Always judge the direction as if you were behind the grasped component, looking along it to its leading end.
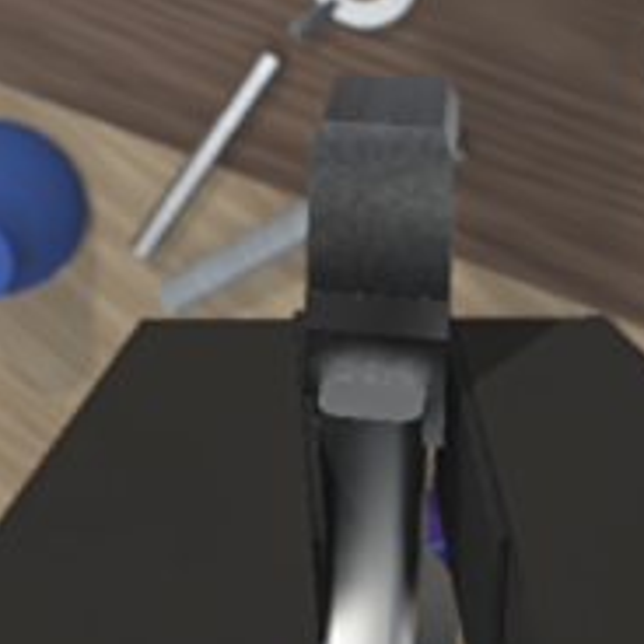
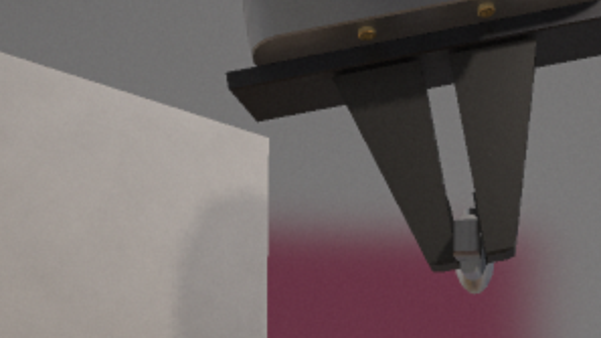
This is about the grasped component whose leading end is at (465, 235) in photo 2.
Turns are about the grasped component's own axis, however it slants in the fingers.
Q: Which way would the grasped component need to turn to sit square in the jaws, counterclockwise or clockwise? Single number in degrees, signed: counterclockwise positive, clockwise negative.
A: -9
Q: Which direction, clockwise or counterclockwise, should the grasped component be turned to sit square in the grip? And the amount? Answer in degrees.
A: clockwise, 9°
